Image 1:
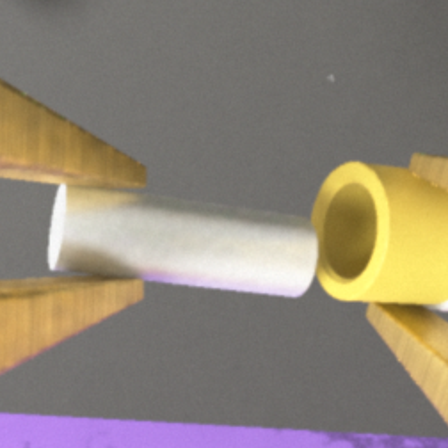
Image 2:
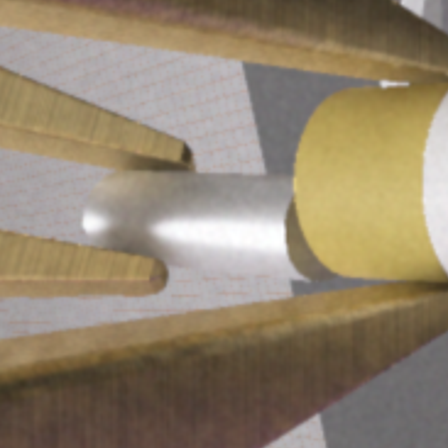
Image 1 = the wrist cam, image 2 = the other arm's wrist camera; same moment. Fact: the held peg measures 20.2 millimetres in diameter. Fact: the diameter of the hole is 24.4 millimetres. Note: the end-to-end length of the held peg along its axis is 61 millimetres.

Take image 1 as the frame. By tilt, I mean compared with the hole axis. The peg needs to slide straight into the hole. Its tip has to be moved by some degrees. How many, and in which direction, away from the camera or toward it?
4 degrees, away from the camera.
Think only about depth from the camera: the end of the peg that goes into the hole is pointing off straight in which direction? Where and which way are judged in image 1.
Toward the camera
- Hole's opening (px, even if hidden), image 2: (357, 182)
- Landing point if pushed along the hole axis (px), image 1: (331, 259)
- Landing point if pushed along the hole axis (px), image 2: (365, 230)
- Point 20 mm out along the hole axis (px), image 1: (274, 224)
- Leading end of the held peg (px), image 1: (298, 256)
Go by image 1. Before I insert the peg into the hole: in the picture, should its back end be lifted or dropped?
Dropped
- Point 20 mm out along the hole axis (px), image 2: (274, 182)
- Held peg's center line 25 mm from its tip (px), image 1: (205, 244)
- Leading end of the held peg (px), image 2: (323, 228)
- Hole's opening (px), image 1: (345, 230)
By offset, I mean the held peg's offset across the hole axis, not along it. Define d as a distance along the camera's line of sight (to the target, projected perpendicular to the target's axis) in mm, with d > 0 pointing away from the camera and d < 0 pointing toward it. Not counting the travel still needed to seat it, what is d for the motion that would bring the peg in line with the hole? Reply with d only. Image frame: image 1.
-5.1
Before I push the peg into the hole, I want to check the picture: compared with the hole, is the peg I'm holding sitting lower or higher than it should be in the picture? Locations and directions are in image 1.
lower
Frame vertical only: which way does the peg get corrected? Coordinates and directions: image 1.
Toward the top
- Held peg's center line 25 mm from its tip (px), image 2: (234, 222)
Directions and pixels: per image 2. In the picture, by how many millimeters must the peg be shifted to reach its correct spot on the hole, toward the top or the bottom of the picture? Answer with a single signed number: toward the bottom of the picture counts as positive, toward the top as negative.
-8.7 mm
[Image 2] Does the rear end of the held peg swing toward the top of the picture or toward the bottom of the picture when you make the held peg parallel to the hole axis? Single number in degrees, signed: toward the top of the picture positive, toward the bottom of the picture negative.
-1
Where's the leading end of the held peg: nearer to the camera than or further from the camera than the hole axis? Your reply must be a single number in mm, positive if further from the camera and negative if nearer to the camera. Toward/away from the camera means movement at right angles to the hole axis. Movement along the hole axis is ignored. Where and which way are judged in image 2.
2.6
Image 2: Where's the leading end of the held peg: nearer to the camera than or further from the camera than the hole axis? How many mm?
Further, 2.6 mm
